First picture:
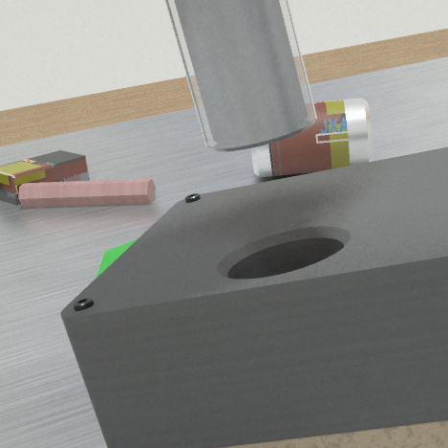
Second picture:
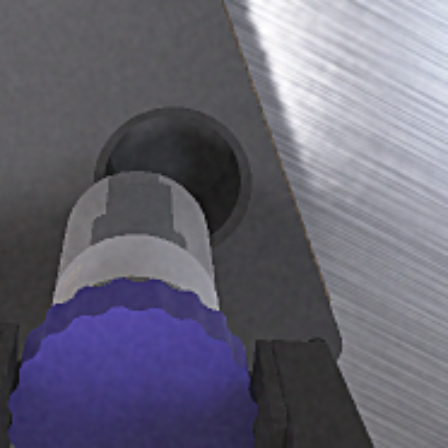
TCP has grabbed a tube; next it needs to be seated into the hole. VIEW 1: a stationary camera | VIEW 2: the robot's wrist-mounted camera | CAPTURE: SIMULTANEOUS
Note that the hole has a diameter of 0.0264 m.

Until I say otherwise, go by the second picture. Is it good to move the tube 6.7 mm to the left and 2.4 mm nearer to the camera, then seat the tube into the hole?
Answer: No. That move goes the wrong way. Move the tube 6.7 mm to the right and 2.4 mm nearer to the camera. Then guide it straight in.
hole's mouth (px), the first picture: [283, 251]
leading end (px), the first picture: [262, 135]
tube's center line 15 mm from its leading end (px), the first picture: [244, 67]
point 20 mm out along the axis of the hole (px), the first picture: [259, 164]
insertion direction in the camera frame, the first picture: [0.24, 0.91, 0.33]
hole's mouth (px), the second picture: [172, 185]
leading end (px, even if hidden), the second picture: [137, 238]
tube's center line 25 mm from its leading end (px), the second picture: [136, 288]
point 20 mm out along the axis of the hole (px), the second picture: [174, 216]
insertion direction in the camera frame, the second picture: [-0.03, -0.38, 0.93]
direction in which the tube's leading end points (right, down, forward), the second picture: [-0.03, -0.38, 0.93]
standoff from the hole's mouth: 24.6 mm
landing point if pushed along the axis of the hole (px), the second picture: [138, 198]
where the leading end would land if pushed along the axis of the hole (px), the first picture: [290, 240]

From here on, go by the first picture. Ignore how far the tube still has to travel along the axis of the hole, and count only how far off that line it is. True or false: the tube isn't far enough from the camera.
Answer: False

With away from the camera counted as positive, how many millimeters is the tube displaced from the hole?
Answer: 6.8 mm
